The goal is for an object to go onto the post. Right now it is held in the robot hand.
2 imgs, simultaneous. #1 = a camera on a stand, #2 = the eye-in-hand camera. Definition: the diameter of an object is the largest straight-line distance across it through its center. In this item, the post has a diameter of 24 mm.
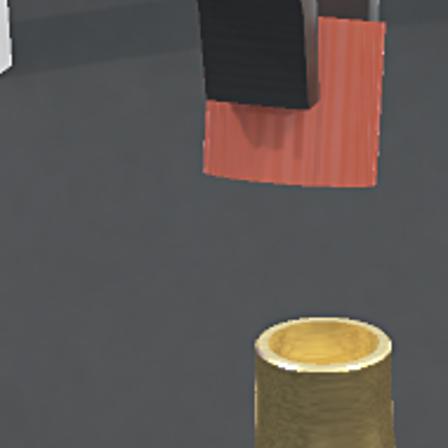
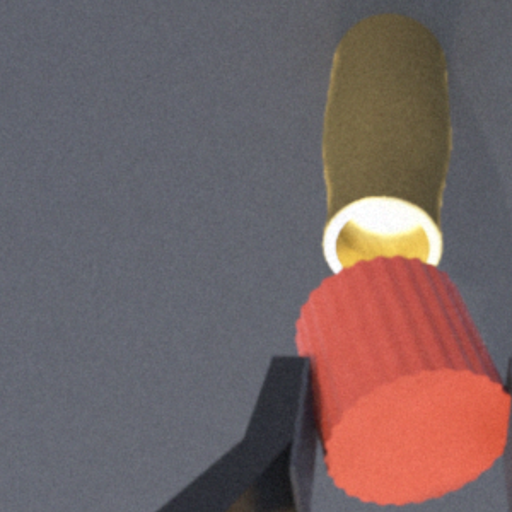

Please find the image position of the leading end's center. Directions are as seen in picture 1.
(290, 177)
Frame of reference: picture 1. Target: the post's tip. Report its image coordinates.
(323, 342)
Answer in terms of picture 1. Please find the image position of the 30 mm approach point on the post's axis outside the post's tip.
(321, 179)
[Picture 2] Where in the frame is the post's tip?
(382, 249)
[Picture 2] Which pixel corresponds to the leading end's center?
(380, 324)
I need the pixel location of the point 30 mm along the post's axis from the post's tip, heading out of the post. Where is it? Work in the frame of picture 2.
(378, 350)
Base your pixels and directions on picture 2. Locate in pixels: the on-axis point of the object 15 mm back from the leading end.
(401, 384)
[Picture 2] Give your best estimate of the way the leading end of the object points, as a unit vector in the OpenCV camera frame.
[-0.25, -0.65, 0.72]
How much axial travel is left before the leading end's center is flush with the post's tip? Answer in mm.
29.7 mm
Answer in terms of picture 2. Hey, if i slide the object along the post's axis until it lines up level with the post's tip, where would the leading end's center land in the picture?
(384, 226)
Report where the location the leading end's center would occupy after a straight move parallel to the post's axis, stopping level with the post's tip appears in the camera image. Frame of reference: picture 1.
(293, 337)
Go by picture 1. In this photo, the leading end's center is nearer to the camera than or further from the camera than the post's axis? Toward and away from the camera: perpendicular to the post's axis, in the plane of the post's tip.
further
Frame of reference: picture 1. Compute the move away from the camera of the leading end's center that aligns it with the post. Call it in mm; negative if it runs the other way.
-2.2
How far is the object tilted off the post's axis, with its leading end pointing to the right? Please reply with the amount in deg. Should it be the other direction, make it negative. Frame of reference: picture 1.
-4
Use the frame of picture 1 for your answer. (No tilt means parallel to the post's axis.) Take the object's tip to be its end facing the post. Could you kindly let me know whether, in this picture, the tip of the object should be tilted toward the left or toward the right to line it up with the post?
The tip should be tilted toward the right.
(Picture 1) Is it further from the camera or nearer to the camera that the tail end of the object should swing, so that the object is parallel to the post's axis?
nearer
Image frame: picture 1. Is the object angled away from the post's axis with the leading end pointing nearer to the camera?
yes
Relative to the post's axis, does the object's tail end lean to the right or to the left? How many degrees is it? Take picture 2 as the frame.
15° right
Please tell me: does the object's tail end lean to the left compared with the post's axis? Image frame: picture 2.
no
